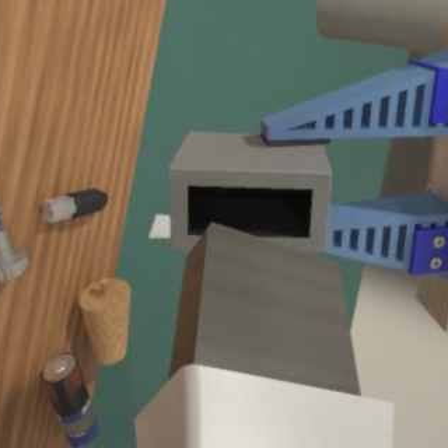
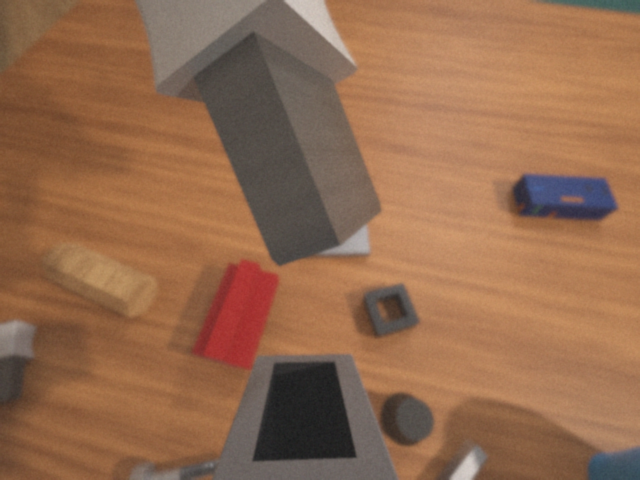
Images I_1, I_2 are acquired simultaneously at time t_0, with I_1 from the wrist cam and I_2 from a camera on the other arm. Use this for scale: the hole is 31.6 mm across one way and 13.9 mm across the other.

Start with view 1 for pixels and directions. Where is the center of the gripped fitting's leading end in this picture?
(264, 256)
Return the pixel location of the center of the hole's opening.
(250, 212)
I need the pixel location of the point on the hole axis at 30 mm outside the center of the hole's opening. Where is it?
(243, 284)
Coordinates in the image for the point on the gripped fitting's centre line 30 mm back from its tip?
(267, 440)
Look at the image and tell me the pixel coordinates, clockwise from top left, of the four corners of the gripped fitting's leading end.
(212, 222), (335, 261), (309, 286), (190, 252)
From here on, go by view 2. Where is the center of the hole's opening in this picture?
(304, 397)
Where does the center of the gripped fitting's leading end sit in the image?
(339, 234)
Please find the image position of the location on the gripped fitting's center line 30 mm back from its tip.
(268, 57)
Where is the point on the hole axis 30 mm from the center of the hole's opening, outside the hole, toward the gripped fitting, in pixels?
(304, 230)
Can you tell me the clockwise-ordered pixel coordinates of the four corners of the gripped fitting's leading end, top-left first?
(279, 266), (339, 227), (381, 211), (340, 245)
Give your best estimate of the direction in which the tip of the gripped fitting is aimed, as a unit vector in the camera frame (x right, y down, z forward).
[0.38, 0.92, 0.09]
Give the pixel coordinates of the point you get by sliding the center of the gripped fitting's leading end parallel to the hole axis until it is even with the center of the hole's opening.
(339, 408)
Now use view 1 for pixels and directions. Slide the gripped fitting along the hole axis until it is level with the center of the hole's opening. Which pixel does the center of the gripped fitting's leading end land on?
(266, 191)
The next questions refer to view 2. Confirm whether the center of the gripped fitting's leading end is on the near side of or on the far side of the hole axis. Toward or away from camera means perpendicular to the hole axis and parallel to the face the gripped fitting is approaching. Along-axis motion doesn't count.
near side
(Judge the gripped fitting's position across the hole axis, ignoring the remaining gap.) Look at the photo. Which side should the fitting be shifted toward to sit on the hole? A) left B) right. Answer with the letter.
A
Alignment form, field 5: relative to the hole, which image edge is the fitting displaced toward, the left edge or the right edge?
Right edge
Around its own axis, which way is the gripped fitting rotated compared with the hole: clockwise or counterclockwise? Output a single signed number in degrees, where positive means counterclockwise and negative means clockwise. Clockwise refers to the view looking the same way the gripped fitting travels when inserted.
-26
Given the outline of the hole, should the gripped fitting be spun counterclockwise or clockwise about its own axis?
counterclockwise
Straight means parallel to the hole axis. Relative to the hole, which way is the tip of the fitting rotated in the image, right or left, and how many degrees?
Right, 22 degrees
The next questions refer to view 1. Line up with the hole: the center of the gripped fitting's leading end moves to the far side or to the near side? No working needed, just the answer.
far side
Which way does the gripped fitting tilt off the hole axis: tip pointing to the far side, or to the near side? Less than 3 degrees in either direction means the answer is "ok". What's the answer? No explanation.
near side
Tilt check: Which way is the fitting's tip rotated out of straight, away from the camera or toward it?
The tip is rotated 22° toward the camera.
